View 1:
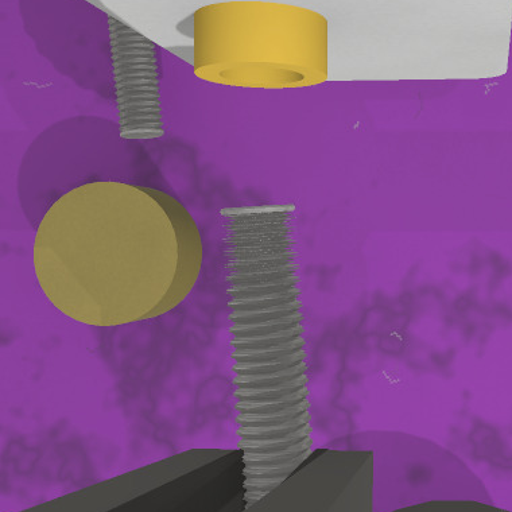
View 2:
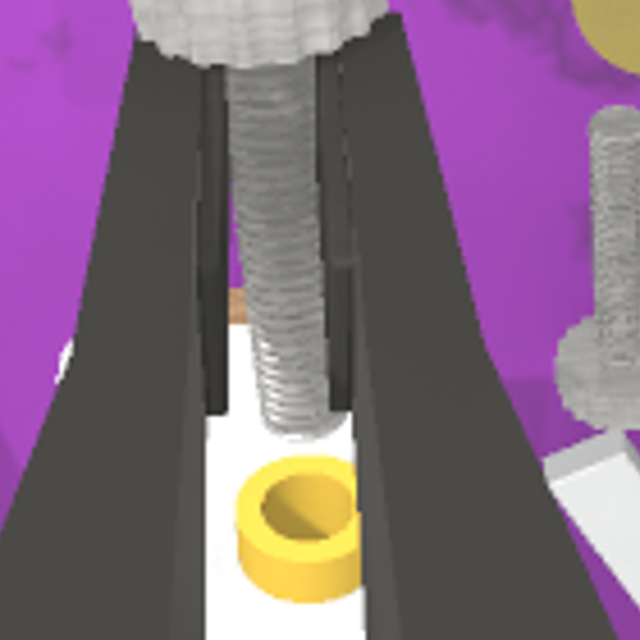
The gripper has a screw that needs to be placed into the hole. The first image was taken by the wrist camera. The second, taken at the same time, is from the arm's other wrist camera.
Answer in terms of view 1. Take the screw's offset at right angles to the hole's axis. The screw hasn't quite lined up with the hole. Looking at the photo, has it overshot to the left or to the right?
It has overshot to the left.
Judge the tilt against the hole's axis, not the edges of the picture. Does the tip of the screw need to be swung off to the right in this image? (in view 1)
Yes.
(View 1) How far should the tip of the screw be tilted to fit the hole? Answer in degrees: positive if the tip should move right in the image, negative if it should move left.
+4°
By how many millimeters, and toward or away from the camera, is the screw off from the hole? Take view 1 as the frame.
2.2 mm toward the camera.
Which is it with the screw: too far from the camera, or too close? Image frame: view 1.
Too close to the camera, 2.2 mm.
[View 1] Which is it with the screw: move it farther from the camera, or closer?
Move it farther from the camera, 2.2 mm.
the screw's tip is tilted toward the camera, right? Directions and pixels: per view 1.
yes
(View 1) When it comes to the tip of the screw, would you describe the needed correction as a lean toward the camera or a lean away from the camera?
Away
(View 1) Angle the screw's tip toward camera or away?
away
